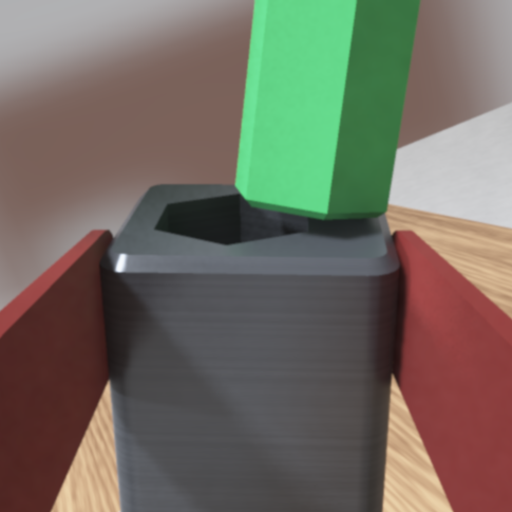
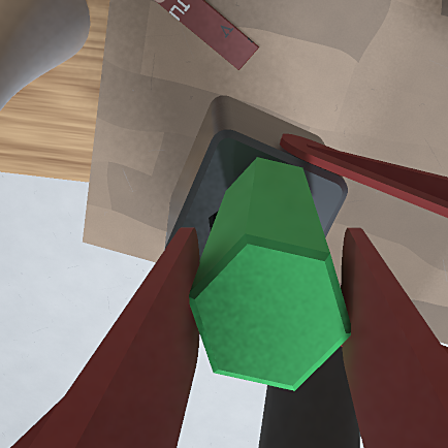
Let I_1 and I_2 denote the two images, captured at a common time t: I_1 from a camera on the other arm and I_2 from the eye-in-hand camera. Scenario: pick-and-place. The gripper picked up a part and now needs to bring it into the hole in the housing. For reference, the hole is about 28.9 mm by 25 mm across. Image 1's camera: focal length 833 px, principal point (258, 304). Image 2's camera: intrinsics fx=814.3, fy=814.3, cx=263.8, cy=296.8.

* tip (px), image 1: (307, 205)
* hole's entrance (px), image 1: (233, 217)
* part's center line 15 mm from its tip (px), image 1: (319, 114)
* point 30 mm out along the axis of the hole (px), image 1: (230, 31)
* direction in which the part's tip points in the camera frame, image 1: [-0.11, 0.95, 0.28]
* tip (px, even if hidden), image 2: (270, 201)
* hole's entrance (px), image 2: (253, 235)
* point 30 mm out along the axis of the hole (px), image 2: (259, 274)
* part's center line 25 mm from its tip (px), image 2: (270, 215)
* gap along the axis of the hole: 2.2 mm
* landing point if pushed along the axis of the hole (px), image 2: (270, 198)
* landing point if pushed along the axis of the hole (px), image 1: (307, 217)

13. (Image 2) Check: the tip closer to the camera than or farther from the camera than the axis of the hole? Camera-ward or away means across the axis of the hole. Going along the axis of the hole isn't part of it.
closer

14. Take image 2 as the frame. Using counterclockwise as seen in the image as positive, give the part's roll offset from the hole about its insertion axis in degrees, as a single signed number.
11

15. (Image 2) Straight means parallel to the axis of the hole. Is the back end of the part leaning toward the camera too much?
Yes

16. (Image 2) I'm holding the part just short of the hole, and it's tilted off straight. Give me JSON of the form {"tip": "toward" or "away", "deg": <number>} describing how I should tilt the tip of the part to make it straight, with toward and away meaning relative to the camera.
{"tip": "toward", "deg": 10}

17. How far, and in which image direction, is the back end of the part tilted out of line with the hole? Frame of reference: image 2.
3° to the left

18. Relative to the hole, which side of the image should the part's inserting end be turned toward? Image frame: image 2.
Left
